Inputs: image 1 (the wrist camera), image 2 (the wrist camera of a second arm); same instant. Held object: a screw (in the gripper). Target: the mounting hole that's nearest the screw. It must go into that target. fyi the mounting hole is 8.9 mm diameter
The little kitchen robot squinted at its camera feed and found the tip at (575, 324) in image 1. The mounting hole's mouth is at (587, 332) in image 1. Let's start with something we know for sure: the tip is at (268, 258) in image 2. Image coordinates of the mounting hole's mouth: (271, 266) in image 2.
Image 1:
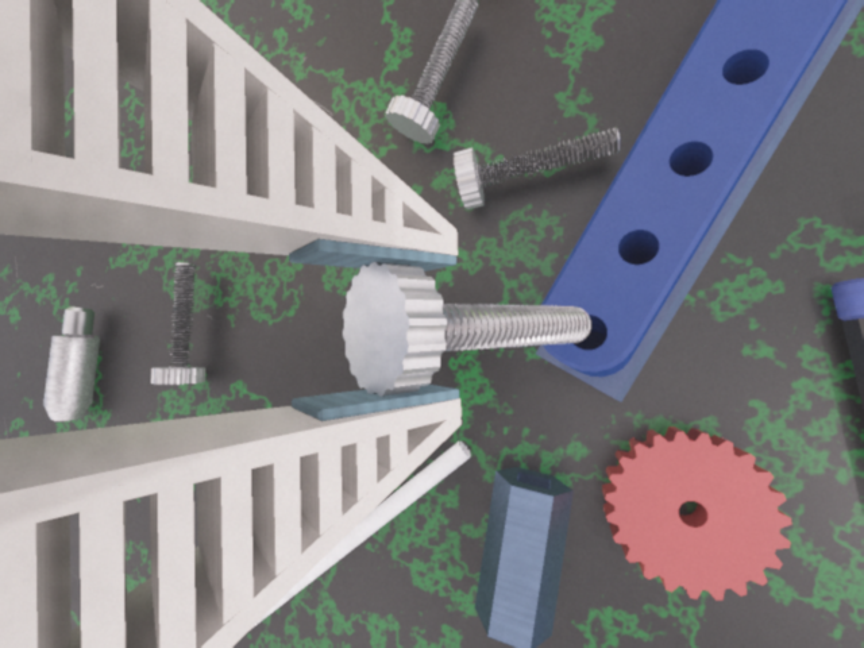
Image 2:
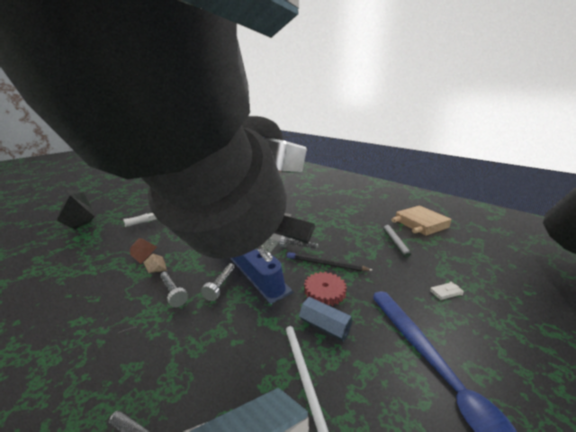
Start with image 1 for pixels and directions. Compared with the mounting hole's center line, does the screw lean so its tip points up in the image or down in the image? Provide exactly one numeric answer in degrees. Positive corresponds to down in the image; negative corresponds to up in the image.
-7
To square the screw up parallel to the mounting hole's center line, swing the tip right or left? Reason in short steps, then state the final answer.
Tip at (575, 324)
50 mm back along its center line: (374, 328)
If it were straight, that would be at (527, 251)
The difference has a component of 171.3 px left
At about 7.34 px/mm, that's 171.3 / 7.34 = 23.3 mm
Its back end leans asin(23.3 / 50) = 28° that way, so its tip points right
Final answer: Left
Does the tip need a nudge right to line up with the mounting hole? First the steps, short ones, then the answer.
Tip at (575, 324), mounting hole at (587, 332)
Gap along the axis ≈ 12.0 mm
Pushed straight in, it lands at (580, 332)
Its miss has a component of 7.6 px left
Scale that way ≈ 4.35 px/mm
Offset = 7.6 / 4.35 = 1.7 mm
Final answer: Yes
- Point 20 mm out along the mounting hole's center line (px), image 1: (580, 318)
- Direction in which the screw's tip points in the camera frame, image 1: [0.79, -0.01, 0.61]
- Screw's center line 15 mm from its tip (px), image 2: (264, 252)
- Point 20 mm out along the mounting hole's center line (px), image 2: (268, 250)
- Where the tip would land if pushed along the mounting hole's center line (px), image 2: (270, 267)
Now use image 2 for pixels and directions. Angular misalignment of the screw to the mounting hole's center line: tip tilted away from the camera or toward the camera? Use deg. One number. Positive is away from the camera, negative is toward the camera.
27
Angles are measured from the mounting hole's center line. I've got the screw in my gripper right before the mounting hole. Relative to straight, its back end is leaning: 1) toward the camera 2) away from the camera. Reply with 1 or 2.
1
